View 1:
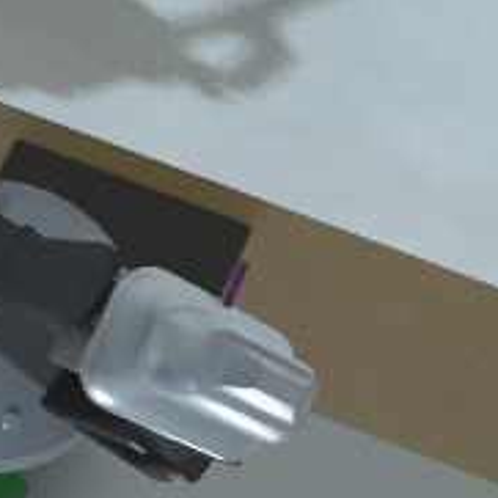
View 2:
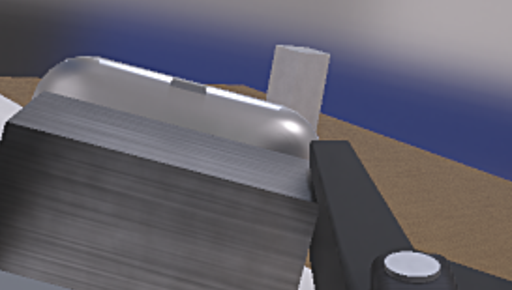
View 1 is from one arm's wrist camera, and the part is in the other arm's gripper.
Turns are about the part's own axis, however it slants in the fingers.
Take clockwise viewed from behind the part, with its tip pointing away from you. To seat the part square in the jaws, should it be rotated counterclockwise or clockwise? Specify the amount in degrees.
14.5° counterclockwise
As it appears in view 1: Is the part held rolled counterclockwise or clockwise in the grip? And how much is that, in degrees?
14.5° counterclockwise
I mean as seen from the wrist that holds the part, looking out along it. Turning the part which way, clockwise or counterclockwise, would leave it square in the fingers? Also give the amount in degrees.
14.5° counterclockwise
